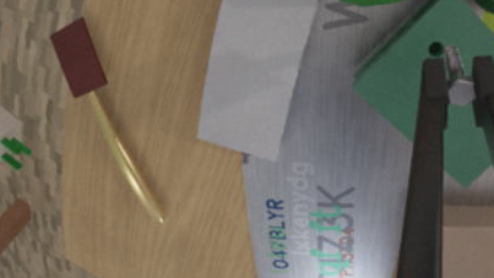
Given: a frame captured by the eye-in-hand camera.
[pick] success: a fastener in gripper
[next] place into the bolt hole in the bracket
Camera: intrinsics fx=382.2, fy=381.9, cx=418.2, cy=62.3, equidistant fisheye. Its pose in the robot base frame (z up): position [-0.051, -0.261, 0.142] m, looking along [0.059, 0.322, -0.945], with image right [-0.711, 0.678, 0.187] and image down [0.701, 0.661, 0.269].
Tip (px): [450, 51]
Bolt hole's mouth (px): [436, 49]
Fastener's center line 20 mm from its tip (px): [456, 75]
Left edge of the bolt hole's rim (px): [428, 49]
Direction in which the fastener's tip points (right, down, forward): [-0.03, -0.44, 0.90]
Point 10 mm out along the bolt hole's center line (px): [440, 53]
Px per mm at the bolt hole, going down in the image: 2.3
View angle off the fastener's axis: 25°
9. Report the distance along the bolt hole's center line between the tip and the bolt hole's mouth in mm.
Hard to tell from nearly end-on: roughly 11 to 28 mm. A look from the side would settle it.
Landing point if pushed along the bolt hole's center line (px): [444, 46]
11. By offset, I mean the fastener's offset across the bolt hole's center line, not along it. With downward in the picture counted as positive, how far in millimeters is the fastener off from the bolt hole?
-1.5 mm
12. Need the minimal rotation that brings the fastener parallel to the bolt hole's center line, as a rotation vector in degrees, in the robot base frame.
[7, -13, -1]
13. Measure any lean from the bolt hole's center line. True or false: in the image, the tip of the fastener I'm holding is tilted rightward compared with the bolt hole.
True
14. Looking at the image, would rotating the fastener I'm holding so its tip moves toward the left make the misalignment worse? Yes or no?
No
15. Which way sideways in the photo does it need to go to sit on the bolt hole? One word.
left
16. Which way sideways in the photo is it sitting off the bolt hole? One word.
right
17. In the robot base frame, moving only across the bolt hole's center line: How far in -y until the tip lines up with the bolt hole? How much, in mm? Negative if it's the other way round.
1.4
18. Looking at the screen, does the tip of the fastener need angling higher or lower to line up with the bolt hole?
Lower
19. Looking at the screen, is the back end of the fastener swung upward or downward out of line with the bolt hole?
downward
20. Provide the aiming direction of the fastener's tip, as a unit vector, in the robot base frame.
[-0.23, -0.02, -0.97]
